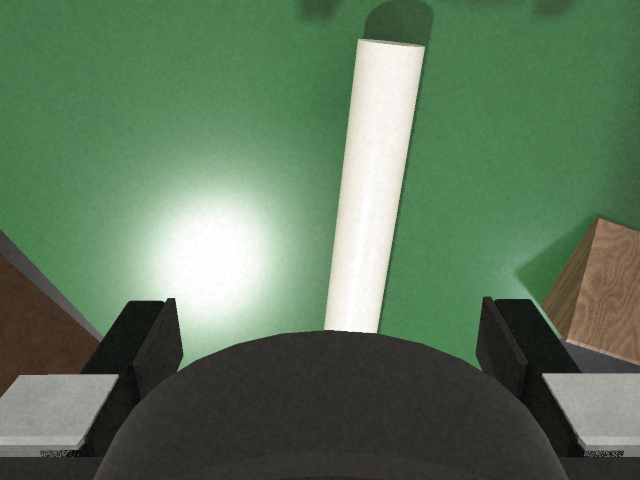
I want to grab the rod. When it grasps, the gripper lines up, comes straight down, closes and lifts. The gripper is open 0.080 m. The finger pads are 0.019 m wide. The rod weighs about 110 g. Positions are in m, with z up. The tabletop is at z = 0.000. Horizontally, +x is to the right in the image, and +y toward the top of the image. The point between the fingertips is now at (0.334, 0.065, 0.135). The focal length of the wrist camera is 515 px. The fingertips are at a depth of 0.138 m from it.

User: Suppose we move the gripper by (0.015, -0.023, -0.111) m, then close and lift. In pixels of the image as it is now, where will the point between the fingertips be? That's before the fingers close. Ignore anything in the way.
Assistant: (358, 236)

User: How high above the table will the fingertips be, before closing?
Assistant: 0.025 m

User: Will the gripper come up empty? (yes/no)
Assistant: yes
